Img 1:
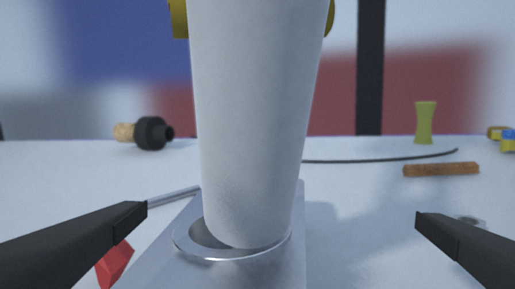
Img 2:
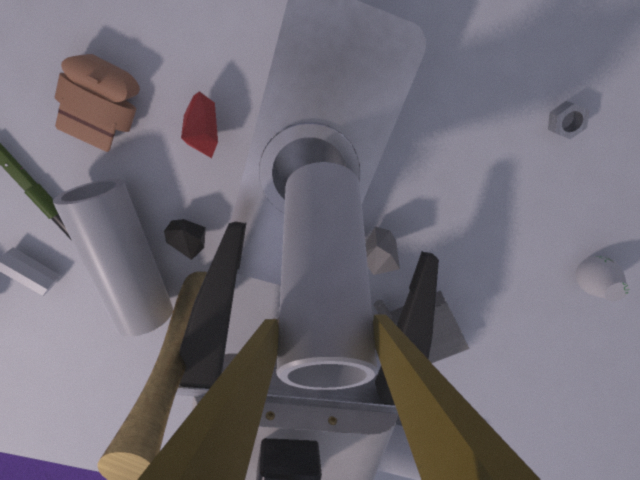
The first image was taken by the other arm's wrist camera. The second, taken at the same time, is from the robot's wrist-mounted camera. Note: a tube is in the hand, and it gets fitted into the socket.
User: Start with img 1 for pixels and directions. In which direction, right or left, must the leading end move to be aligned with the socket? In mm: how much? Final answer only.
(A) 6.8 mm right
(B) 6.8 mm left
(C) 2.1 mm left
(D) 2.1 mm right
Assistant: B
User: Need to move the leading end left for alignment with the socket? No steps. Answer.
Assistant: Yes
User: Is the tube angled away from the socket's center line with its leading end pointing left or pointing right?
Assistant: Left
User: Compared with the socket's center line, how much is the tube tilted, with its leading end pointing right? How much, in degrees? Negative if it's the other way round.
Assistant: -3
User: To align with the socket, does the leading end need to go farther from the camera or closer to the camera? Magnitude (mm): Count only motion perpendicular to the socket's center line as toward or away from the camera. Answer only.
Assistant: Farther, 3.8 mm
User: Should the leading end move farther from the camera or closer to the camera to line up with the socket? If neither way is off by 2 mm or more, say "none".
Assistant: Farther
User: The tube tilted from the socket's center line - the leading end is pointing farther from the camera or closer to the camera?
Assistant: Farther
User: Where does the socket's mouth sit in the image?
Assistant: (232, 226)
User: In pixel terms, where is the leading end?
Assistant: (247, 211)
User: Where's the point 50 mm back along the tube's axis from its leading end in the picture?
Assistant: (252, 104)
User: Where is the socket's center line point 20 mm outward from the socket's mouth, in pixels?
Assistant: (229, 181)
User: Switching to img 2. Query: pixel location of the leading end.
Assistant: (322, 189)
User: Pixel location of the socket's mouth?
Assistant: (309, 174)
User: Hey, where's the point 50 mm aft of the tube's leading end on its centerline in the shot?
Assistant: (324, 281)
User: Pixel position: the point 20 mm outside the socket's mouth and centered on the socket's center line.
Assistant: (308, 189)
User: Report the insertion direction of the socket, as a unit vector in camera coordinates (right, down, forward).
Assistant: [-0.01, -0.47, 0.88]
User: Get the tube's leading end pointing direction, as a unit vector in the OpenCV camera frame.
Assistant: [-0.01, -0.82, 0.58]
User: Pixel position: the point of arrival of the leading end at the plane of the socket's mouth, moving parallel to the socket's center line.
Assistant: (322, 183)
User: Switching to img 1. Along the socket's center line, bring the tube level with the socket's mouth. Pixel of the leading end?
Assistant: (248, 229)
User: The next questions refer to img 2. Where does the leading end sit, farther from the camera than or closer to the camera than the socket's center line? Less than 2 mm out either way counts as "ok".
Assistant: Farther
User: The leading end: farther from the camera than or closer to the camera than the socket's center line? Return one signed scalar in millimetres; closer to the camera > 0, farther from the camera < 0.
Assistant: -4.4
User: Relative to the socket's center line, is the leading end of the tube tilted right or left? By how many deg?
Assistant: Left, 1°
